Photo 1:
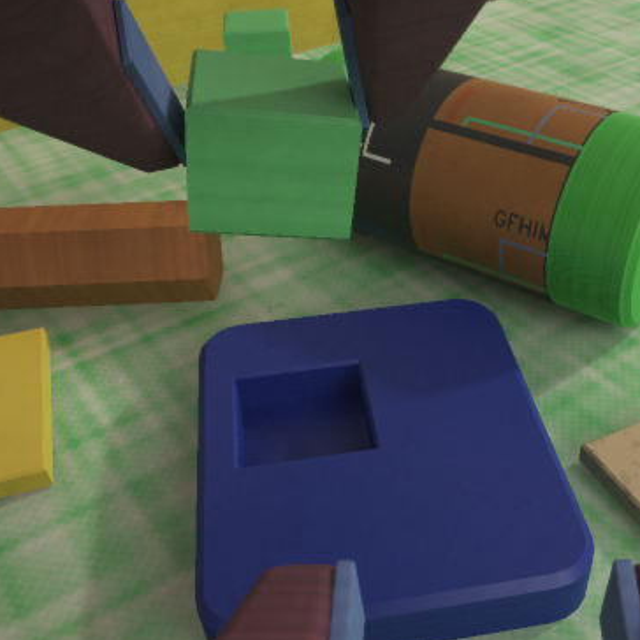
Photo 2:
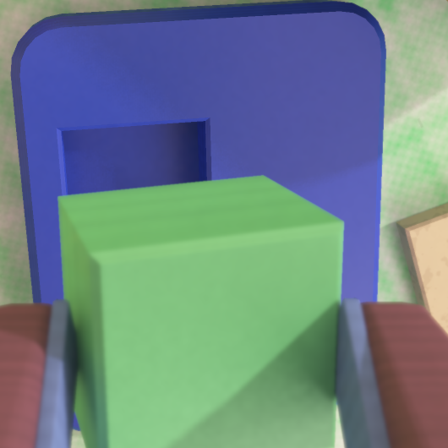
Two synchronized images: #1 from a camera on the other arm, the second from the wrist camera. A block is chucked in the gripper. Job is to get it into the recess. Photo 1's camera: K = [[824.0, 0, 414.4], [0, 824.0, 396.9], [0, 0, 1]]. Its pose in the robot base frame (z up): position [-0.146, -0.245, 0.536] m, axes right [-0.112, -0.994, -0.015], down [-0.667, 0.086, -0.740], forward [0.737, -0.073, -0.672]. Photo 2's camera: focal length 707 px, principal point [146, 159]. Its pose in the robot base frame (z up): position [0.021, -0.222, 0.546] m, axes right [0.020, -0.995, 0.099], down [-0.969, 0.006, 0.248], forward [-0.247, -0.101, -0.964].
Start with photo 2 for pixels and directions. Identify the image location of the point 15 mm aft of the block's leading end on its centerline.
[206, 337]
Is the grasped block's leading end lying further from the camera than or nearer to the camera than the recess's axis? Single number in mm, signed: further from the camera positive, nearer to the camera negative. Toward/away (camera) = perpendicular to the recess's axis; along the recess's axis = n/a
-3.3
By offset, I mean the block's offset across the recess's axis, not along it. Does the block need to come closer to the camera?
No.
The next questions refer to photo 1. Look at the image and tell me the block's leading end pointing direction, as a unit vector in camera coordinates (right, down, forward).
[-0.15, 0.76, 0.63]
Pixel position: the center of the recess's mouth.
[301, 409]
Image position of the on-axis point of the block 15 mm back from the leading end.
[271, 117]
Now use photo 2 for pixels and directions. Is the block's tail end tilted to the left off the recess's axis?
no
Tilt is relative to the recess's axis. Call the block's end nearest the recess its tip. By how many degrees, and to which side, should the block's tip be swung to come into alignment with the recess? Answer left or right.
10 degrees, right
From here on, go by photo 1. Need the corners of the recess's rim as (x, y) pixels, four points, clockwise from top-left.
[235, 376], [357, 360], [375, 446], [238, 465]
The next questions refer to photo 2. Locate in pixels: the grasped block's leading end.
[164, 282]
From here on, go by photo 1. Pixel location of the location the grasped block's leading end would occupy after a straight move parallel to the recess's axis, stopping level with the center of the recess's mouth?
[298, 399]
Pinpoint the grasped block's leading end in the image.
[268, 201]
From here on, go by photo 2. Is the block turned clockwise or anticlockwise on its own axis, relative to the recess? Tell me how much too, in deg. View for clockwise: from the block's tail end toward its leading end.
clockwise, 1°
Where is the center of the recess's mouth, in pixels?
[137, 196]
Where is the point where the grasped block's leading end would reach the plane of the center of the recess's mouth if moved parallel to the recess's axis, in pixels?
[134, 180]
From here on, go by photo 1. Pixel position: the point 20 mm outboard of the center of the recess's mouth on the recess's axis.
[290, 333]
